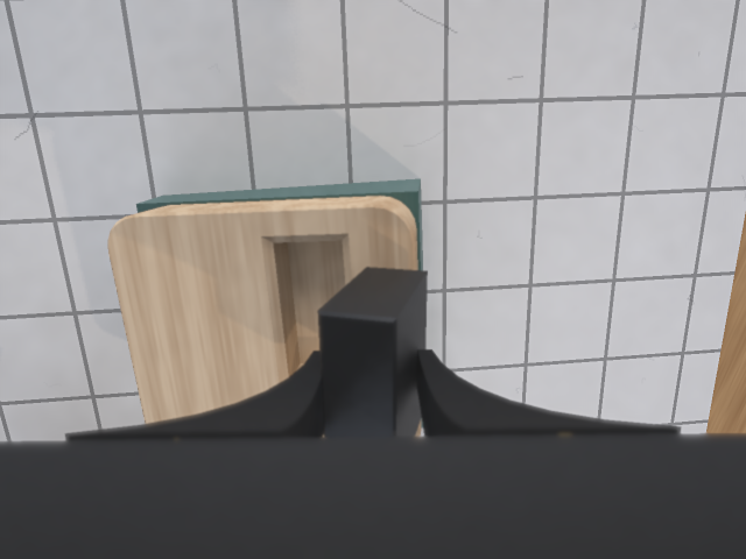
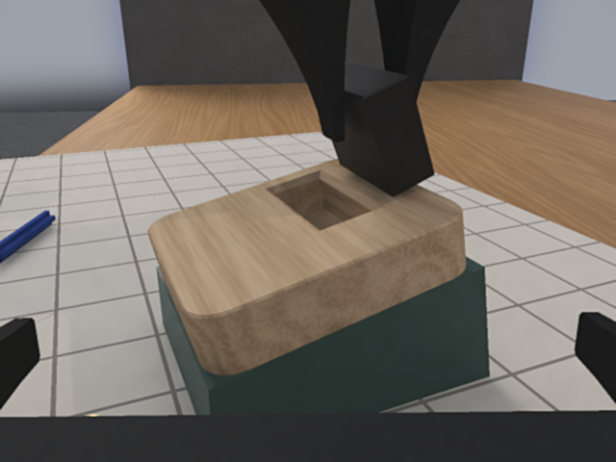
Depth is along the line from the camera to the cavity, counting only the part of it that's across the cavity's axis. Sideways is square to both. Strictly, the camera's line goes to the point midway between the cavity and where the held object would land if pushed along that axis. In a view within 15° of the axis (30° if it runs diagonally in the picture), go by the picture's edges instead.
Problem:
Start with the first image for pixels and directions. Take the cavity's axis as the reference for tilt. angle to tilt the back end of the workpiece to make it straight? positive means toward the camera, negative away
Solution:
+4°
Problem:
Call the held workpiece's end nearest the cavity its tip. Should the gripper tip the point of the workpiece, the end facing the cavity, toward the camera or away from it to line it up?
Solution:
Away from it
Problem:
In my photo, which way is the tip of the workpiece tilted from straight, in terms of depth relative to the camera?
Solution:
Toward the camera
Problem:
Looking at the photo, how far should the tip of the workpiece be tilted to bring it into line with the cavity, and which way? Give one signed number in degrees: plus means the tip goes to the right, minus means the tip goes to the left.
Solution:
-9°
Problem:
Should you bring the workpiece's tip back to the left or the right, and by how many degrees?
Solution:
The left, 9°
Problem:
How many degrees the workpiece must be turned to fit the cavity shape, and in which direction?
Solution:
3° counterclockwise
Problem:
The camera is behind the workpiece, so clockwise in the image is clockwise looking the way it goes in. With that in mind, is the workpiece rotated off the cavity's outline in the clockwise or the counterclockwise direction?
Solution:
It's rotated off in the clockwise direction.
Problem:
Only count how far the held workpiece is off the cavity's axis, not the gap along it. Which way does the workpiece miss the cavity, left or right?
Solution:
right
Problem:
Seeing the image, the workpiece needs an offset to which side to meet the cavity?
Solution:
The left
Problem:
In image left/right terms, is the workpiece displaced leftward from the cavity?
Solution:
No
